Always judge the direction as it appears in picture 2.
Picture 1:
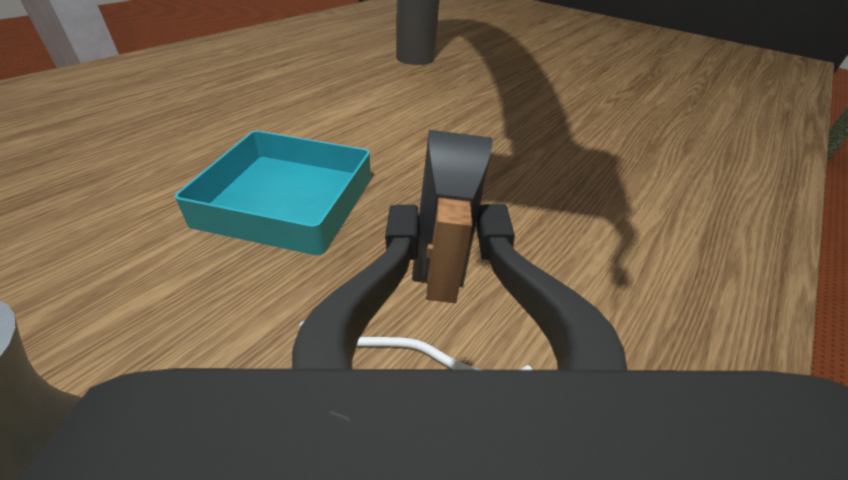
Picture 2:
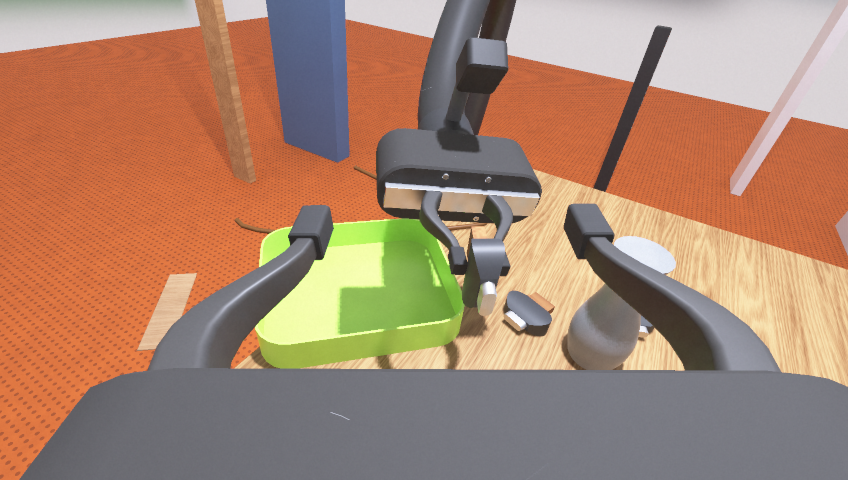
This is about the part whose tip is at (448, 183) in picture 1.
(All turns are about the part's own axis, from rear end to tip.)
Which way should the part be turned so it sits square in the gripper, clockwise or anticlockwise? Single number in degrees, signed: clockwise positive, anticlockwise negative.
+7
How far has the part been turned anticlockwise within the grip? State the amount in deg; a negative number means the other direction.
+7
